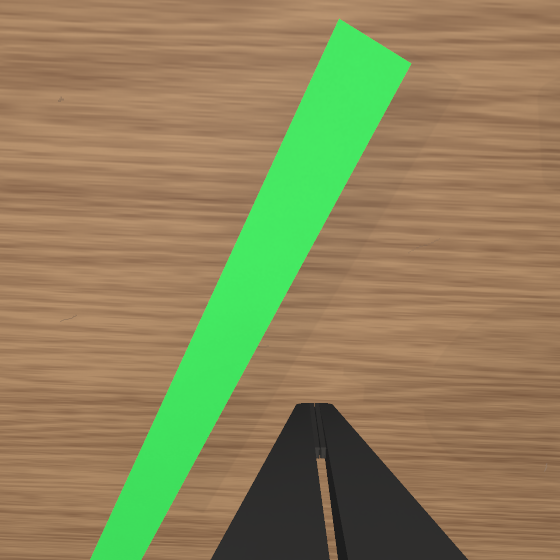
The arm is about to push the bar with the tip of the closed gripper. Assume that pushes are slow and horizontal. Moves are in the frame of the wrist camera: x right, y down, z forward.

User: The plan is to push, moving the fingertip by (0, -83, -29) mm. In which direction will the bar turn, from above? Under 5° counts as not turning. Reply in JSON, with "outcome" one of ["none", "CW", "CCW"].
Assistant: {"outcome": "CCW"}

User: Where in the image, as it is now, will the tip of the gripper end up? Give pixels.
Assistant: (326, 117)

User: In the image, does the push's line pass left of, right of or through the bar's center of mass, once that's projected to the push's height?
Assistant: Right of it
